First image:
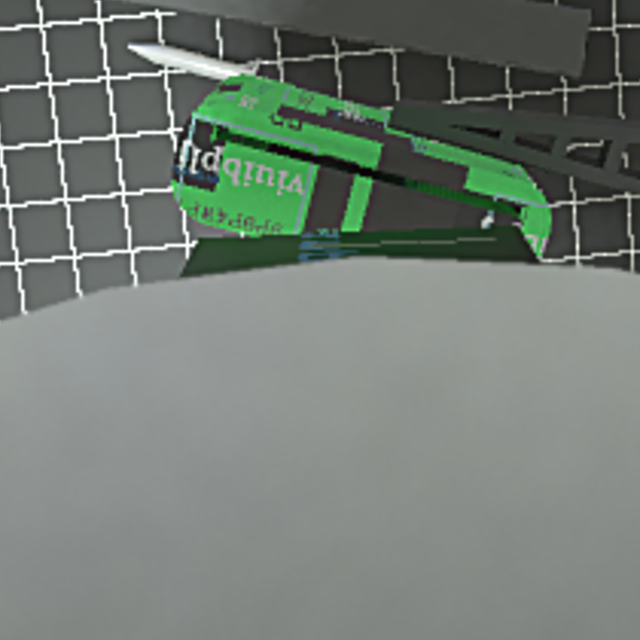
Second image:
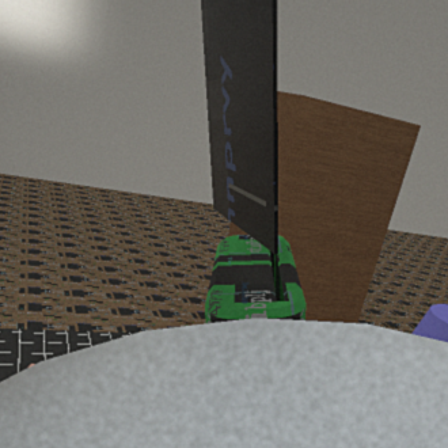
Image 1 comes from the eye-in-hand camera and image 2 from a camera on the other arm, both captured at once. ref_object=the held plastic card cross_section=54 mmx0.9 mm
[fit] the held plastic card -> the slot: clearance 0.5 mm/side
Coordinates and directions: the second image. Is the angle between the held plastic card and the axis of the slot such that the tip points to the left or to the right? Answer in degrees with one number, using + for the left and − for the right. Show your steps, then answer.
Tip at [240, 227]
30 mm back along its center line: [234, 91]
If it were straight, that would be at [234, 91]
The difference has a component of 0.6 px to the right
At about 4.49 px/mm, that's 0.6 / 4.49 = 0.1 mm
Its back end leans asin(0.1 / 30) = 0° that way
Answer: 0
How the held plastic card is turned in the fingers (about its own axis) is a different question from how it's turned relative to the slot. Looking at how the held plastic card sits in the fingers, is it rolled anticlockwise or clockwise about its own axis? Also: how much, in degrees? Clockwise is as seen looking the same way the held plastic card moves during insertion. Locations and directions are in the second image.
0°
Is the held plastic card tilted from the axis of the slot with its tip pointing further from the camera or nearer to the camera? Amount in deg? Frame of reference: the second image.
0°
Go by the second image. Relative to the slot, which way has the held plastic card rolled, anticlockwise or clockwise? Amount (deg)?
anticlockwise, 17°
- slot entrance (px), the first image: [370, 174]
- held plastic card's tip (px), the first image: [358, 233]
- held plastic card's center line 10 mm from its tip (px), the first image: [359, 248]
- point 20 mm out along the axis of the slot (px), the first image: [373, 198]
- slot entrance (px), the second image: [275, 263]
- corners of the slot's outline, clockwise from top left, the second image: [268, 238], [274, 237], [285, 298], [276, 299]
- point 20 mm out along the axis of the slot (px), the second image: [274, 181]
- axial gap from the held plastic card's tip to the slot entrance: 9.2 mm
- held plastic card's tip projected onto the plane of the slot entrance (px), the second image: [241, 264]
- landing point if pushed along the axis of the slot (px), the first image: [358, 221]
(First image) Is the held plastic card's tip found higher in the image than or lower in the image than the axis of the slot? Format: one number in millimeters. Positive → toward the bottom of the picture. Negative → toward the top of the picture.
+8.3
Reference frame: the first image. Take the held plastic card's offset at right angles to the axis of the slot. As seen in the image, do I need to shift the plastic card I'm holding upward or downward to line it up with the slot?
upward
